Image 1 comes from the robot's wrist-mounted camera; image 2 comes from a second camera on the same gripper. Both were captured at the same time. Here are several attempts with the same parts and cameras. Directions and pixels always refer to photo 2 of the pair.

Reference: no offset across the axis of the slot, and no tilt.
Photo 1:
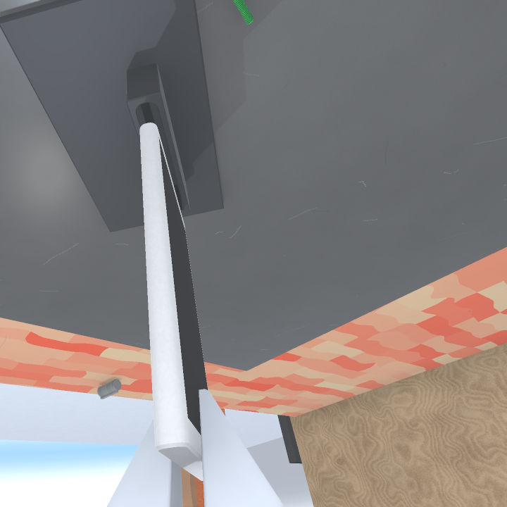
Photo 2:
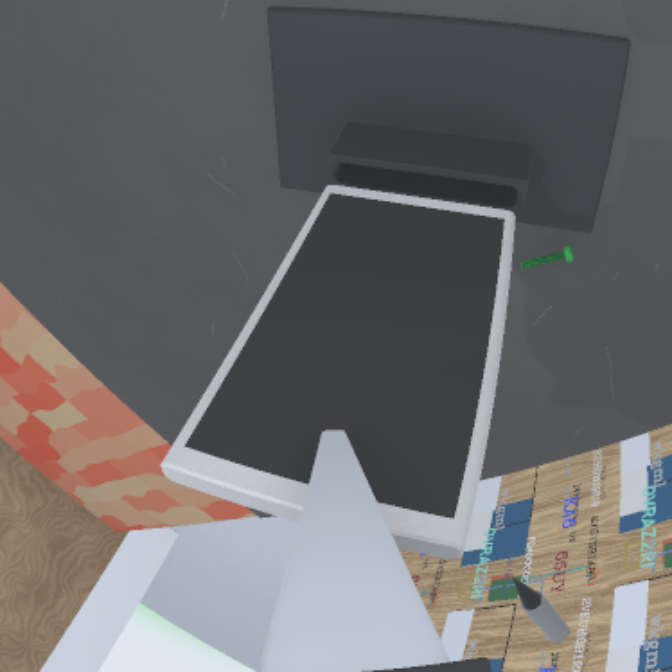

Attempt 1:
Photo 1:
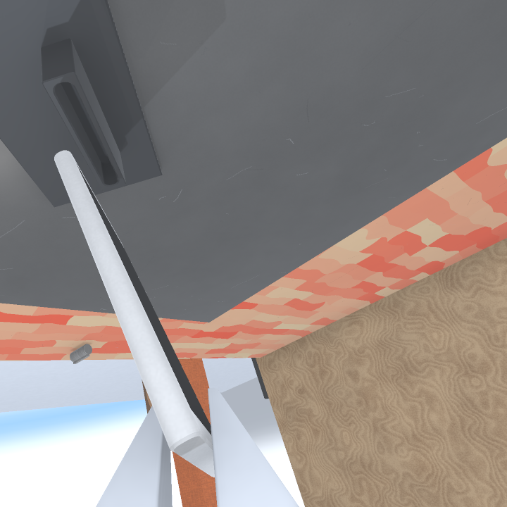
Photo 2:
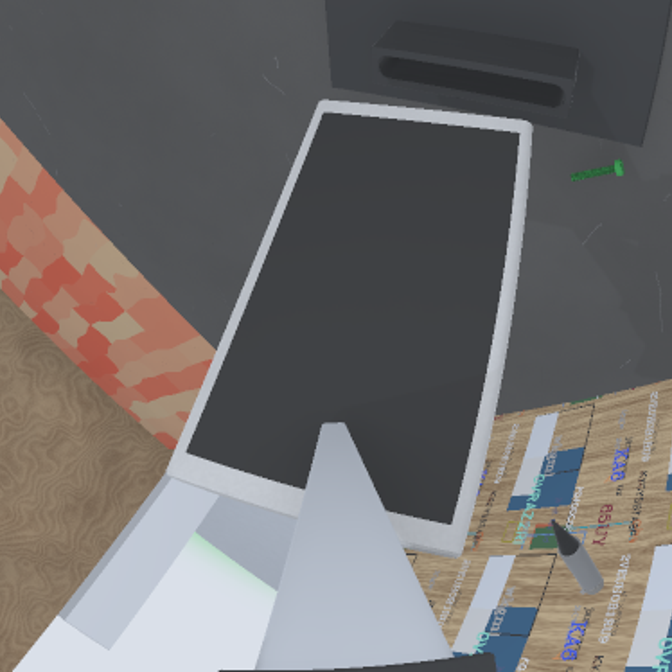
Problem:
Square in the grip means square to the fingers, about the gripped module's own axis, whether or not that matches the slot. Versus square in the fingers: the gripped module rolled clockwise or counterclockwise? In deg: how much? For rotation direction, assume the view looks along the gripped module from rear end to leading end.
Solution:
1 deg counterclockwise
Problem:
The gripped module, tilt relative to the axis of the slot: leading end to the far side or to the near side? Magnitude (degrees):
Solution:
10 deg to the near side
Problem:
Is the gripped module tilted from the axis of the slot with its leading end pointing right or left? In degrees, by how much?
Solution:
12 deg left
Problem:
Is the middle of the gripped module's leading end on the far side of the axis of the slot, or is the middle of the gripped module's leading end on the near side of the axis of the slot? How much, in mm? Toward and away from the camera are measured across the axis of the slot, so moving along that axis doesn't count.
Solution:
2.2 mm to the near side
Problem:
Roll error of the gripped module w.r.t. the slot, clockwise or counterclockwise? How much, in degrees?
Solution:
0 deg
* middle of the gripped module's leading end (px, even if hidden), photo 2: (423, 116)
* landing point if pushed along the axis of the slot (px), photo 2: (453, 65)
